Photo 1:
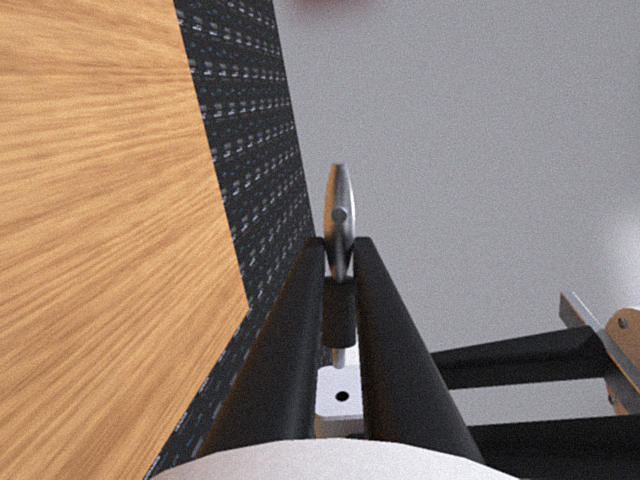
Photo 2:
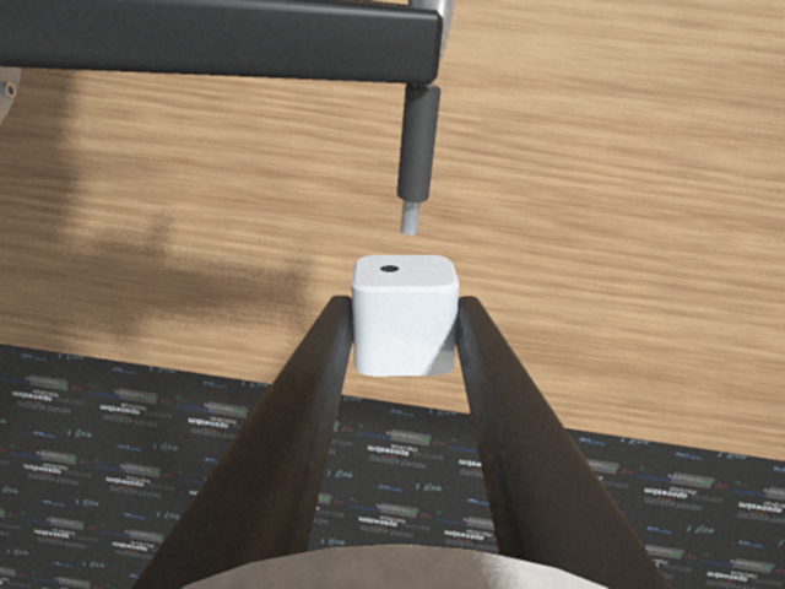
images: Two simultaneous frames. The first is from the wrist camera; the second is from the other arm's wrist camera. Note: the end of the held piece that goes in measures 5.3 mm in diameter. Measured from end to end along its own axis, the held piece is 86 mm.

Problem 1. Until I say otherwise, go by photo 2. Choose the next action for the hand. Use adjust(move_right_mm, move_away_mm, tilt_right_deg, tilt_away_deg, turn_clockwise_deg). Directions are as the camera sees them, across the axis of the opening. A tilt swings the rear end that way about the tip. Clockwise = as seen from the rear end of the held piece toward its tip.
adjust(-5.8, -0.3, -4, 6, 0)
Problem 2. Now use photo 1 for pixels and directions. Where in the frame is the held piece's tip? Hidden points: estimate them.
(338, 365)
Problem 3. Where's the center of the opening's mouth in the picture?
(342, 396)
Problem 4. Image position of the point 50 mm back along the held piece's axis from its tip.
(339, 256)
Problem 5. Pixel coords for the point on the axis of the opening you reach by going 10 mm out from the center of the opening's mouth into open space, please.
(339, 378)
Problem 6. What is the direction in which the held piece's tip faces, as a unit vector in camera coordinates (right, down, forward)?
[0.02, 0.93, 0.36]
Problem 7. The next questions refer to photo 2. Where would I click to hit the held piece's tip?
(409, 231)
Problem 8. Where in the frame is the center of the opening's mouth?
(389, 268)
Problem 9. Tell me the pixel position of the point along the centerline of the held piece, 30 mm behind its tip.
(419, 127)
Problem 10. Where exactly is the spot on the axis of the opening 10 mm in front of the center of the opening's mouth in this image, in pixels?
(389, 237)
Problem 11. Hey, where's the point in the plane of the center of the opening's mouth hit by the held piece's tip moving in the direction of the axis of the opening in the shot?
(408, 268)
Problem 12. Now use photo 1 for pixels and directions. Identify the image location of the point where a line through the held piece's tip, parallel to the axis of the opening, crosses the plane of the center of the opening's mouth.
(341, 386)
